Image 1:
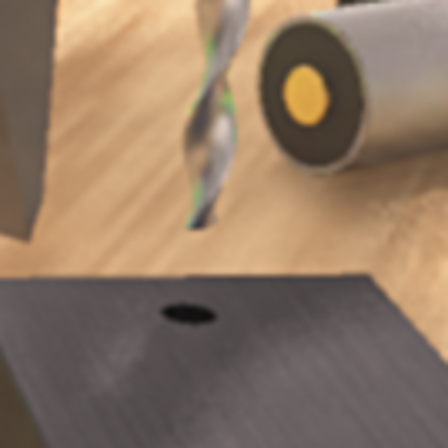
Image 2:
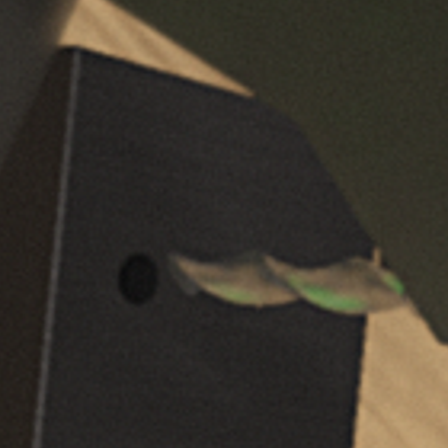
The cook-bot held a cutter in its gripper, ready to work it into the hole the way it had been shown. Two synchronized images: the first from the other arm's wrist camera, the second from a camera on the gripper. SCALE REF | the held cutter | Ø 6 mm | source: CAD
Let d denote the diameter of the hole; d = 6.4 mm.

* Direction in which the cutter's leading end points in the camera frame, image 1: [-0.09, 0.96, 0.27]
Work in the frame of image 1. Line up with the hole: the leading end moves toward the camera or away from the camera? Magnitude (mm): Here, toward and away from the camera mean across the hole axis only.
Toward, 2.6 mm
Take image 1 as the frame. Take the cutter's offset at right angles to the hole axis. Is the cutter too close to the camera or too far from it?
Too far
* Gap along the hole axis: 9.7 mm
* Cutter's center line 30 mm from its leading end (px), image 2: (380, 287)
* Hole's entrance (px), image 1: (188, 314)
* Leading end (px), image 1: (201, 223)
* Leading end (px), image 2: (181, 272)
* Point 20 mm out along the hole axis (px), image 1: (205, 142)
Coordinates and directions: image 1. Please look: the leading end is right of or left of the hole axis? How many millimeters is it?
Right, 0.4 mm
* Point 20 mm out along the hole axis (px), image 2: (259, 289)
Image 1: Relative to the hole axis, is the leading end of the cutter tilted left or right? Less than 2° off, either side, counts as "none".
none
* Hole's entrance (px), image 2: (138, 278)
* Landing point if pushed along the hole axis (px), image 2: (124, 267)
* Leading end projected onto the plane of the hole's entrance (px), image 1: (193, 305)
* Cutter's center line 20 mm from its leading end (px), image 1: (218, 49)
